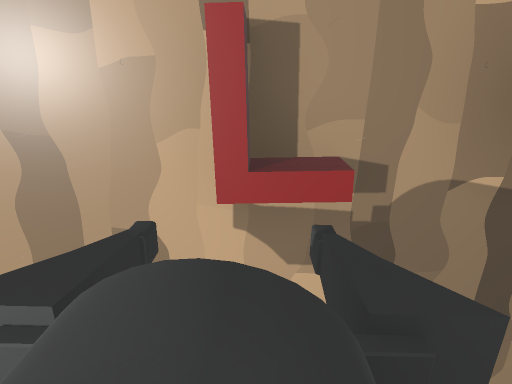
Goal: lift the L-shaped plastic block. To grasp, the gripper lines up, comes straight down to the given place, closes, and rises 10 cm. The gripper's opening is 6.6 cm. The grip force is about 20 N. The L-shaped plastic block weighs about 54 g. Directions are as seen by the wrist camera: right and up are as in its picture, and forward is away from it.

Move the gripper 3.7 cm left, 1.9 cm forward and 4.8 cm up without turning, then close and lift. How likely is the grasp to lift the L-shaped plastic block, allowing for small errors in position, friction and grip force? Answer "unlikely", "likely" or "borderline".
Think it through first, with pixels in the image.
Open fingertips: [94, 134] and [228, 136]
Their height above the table: 1.3 cm
Way in: a finger hits the L-shaped plastic block at [225, 127].
Answer: unlikely
